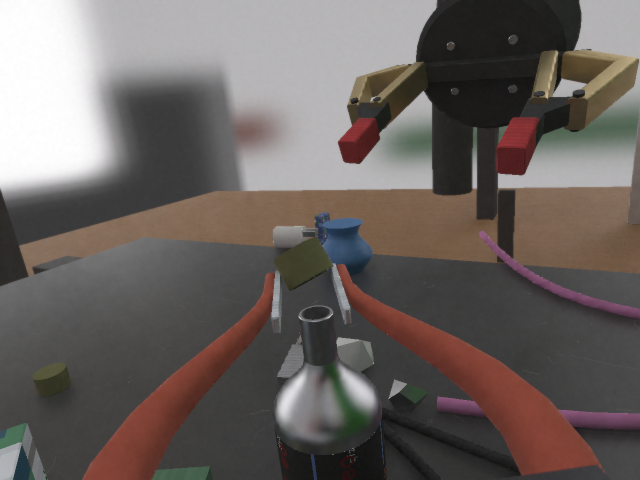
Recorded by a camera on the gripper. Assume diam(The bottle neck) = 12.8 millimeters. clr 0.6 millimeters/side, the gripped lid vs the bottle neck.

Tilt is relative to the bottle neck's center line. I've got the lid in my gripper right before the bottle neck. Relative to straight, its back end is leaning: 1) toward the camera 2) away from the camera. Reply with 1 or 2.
2

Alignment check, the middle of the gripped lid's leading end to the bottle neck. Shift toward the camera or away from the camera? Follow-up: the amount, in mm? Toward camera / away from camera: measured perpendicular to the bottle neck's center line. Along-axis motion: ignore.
0 mm

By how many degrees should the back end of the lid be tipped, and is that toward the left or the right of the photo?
23°, toward the right.

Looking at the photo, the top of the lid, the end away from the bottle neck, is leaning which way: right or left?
left
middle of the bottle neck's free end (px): [315, 312]
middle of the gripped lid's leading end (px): [311, 278]
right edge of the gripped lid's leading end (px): [333, 266]
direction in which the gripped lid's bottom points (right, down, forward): [0.50, 0.86, -0.10]
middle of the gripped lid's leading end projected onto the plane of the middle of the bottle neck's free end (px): [315, 312]
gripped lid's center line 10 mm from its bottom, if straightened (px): [308, 252]
